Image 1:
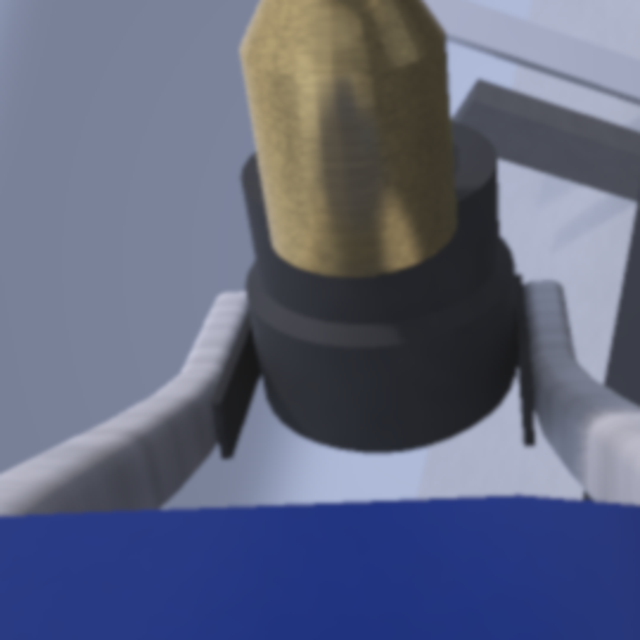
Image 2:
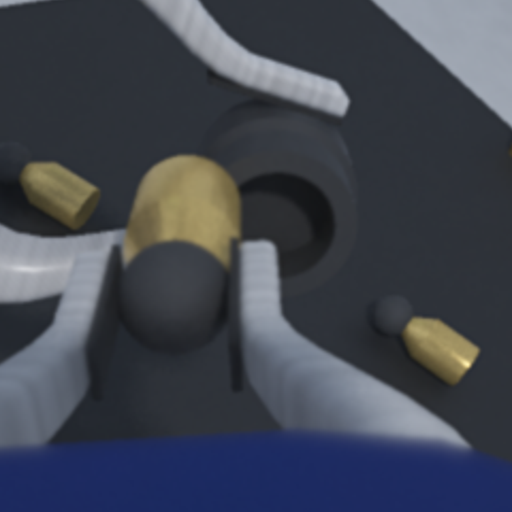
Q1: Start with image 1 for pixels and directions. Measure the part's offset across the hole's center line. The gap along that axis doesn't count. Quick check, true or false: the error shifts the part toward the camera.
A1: True

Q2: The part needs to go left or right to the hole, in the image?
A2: Right
